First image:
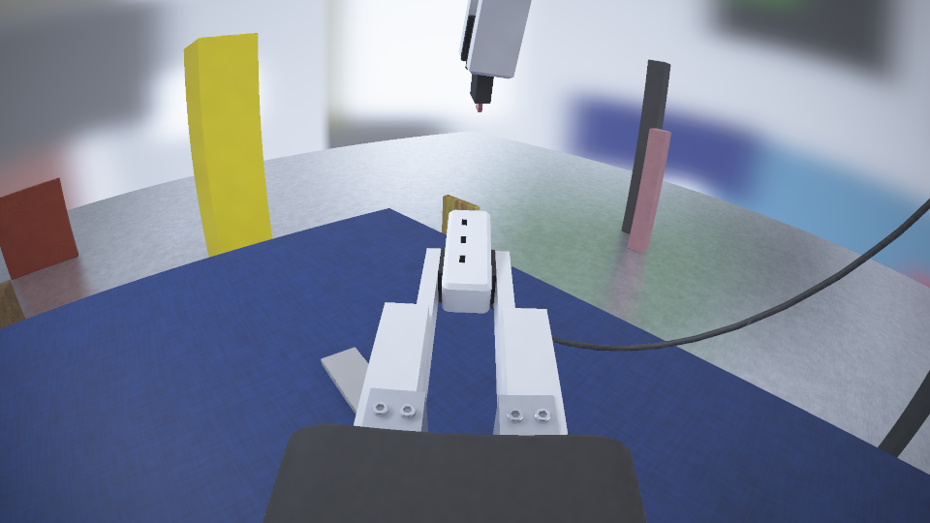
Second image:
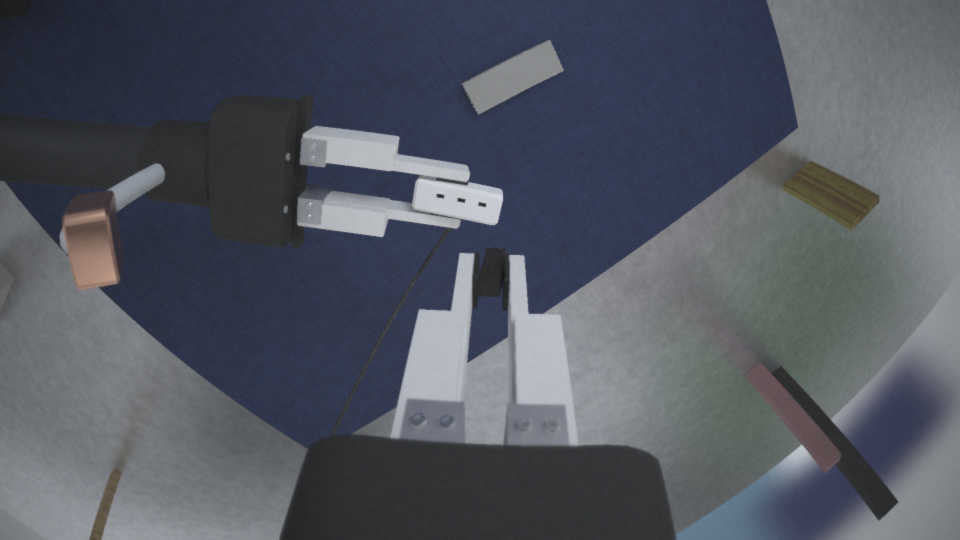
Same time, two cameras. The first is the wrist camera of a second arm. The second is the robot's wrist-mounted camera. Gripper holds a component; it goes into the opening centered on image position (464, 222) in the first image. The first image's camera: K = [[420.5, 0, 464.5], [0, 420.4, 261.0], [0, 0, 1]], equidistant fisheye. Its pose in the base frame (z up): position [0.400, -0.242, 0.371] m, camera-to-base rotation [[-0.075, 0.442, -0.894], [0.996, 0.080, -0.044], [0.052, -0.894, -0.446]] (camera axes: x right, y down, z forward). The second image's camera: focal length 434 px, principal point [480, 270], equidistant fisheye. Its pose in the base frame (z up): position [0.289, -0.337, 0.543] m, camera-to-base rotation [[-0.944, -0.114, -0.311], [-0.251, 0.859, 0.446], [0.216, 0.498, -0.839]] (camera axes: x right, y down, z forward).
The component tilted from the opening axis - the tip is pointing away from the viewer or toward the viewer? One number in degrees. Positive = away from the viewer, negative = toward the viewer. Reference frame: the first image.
4

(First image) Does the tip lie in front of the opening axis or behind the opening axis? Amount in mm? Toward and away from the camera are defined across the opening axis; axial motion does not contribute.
Behind, 11 mm

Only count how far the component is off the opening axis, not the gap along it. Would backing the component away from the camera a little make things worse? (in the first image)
Yes

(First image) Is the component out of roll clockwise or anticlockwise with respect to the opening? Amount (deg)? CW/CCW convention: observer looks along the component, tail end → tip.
Can't tell exactly from this view: probably between 5° clockwise and 28° anticlockwise. A closer look or another angle would help.
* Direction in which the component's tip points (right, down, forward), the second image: [0.13, -0.48, 0.87]
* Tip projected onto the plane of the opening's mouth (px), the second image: [498, 215]

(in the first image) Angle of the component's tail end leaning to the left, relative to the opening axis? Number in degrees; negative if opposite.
-3

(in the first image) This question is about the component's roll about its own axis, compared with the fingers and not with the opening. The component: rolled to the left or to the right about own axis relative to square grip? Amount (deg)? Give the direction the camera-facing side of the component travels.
Hard to tell from this view: somewhere between 13° left and 21° right. I'd look again from closer, or from another side.
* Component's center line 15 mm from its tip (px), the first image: [482, 79]
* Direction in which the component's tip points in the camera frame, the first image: [-0.08, 0.68, 0.73]
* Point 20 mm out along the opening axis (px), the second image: [480, 215]
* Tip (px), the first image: [478, 110]
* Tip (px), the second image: [497, 249]
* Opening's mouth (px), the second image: [482, 204]
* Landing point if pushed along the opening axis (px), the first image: [474, 209]
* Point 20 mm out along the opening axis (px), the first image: [465, 187]

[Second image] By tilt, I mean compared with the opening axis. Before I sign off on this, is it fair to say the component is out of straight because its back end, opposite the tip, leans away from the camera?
Yes

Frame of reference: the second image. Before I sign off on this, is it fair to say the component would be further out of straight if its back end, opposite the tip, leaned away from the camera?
Yes
